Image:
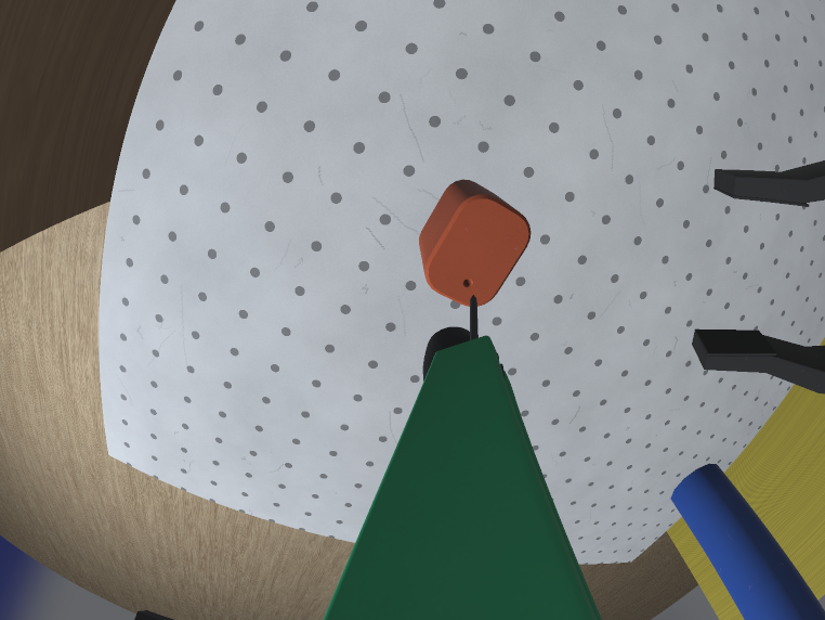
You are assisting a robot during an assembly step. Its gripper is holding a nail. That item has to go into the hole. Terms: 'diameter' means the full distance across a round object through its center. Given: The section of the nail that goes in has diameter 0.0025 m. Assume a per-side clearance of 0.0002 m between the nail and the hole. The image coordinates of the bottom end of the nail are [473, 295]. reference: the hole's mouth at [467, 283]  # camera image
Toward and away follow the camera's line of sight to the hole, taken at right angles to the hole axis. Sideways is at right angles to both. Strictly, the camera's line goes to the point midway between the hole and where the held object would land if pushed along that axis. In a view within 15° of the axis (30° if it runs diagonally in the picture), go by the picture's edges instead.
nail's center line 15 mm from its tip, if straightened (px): [481, 313]
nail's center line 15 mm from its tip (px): [473, 316]
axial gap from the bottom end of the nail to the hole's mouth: 11 mm
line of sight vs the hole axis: 24 degrees
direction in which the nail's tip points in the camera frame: [-0.02, -0.48, 0.88]
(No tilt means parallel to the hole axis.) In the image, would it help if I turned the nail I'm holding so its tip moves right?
No
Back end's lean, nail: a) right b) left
b
